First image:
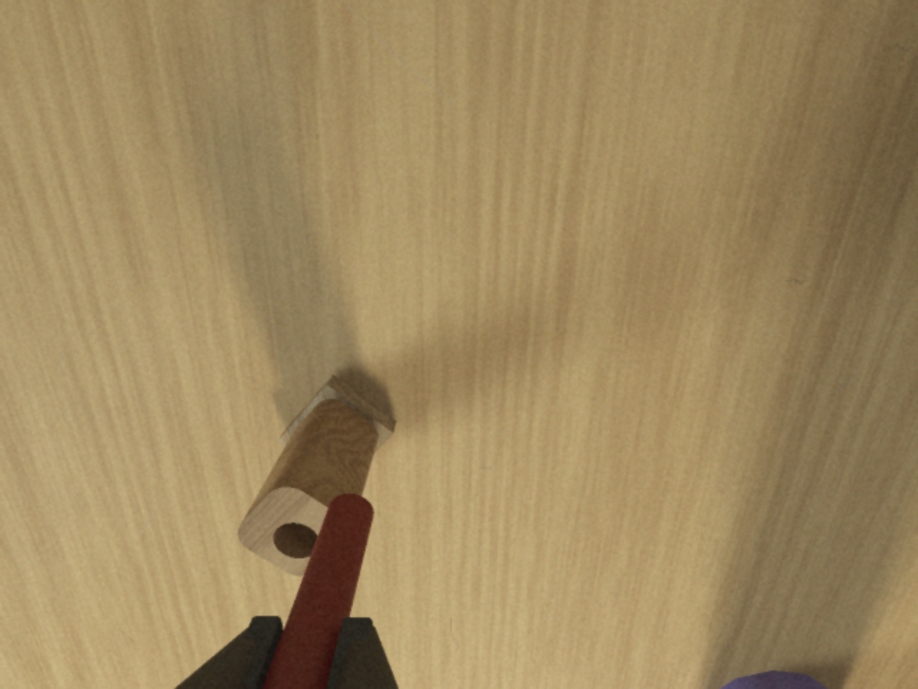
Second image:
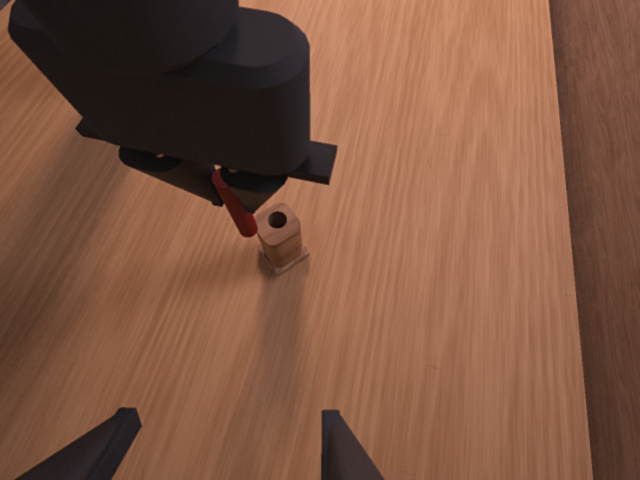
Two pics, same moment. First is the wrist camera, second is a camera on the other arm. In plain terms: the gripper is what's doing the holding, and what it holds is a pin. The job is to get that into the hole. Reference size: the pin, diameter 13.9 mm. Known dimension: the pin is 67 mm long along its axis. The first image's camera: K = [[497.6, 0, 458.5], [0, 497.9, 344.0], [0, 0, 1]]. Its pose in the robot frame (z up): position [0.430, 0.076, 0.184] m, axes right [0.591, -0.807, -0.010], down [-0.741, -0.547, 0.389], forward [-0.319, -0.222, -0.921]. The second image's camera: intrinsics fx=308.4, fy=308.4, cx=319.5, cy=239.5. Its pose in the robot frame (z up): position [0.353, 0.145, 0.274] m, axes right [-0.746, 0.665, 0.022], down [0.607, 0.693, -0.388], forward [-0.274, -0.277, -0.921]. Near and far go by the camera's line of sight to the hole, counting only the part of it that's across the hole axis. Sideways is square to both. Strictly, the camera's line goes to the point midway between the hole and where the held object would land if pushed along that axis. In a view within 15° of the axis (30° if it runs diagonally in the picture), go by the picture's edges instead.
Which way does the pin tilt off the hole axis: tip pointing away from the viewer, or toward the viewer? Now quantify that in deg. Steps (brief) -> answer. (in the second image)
Tip at x=248, y=229
50 mm back along its center line: x=232, y=193
If it were straight, that would be at x=232, y=193
The difference has a component of 0.1 px toward the viewer
At about 1.43 px/mm, that's 0.1 / 1.43 = 0.1 mm
Its back end leans asin(0.1 / 50) = 0° that way
=> 0°
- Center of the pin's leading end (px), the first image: x=351, y=511
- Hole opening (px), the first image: x=296, y=540
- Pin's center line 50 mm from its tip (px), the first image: x=301, y=676
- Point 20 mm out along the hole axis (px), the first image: x=274, y=594
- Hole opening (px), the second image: x=277, y=219
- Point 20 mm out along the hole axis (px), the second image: x=274, y=206
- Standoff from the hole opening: 0.9 mm
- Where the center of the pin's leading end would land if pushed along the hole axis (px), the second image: x=248, y=229
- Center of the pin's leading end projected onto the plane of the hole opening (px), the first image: x=351, y=509
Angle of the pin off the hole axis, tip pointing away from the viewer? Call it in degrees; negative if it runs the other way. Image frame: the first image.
0
